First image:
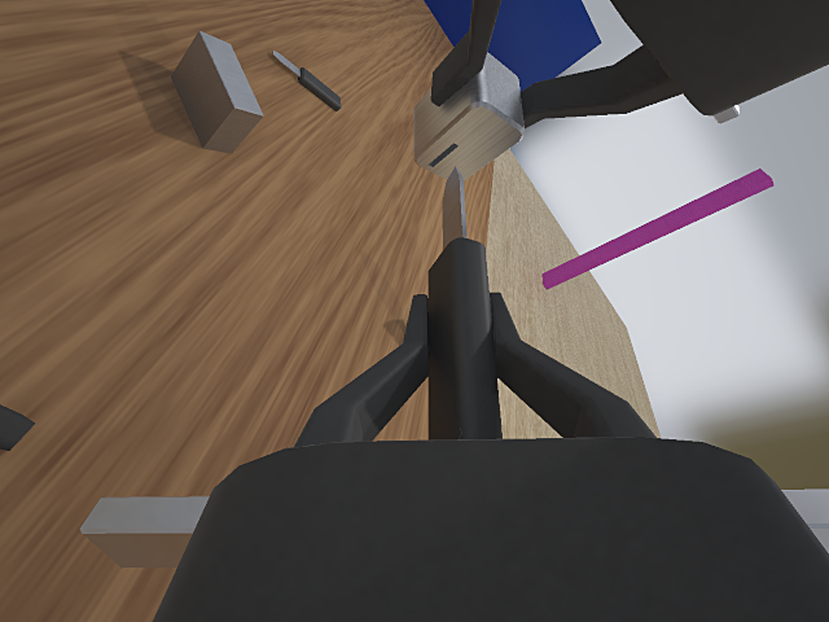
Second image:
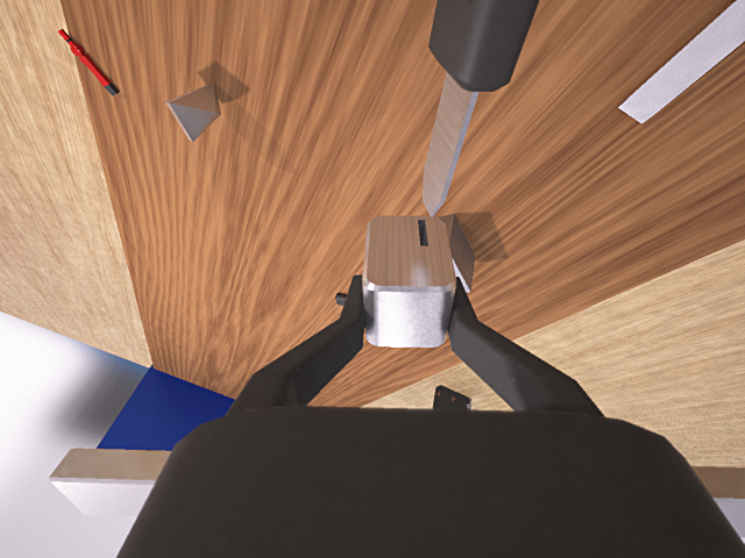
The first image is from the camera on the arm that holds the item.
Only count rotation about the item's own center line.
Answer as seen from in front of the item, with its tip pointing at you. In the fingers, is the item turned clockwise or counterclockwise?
Counterclockwise
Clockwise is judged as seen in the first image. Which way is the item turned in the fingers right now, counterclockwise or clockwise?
Clockwise
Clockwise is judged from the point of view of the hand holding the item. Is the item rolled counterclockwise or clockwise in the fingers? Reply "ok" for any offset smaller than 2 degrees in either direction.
Clockwise
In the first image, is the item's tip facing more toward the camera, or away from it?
Away
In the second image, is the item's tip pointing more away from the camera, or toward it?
Away
